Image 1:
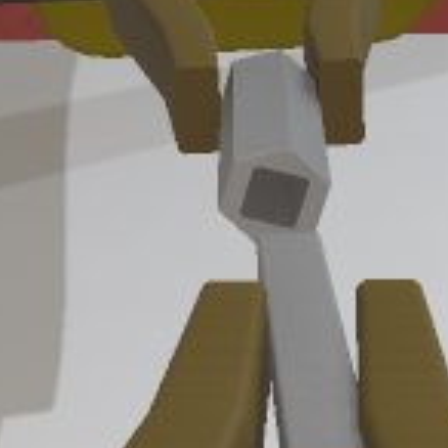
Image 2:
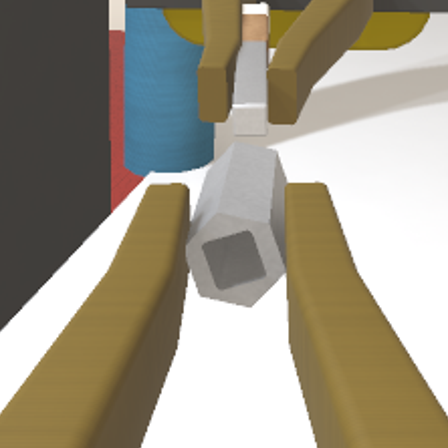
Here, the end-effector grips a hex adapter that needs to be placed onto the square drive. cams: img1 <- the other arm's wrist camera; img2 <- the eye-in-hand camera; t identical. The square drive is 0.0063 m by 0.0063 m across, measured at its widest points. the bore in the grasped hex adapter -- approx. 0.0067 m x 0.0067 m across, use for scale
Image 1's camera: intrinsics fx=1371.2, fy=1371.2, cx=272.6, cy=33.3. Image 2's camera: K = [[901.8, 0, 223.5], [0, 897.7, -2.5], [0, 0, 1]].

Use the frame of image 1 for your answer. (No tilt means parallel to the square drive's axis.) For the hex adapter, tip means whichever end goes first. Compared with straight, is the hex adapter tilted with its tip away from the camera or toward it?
It's tilted with its tip away from the camera.
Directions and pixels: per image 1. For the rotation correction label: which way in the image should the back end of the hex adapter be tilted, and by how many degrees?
Left, 3°
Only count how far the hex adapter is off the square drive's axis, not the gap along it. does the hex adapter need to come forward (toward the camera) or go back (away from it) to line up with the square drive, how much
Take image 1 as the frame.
forward, 1.6 mm
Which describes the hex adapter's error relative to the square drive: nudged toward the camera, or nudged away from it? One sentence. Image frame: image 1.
It's nudged away from the camera.
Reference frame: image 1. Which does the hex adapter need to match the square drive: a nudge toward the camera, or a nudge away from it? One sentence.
It needs a nudge toward the camera.
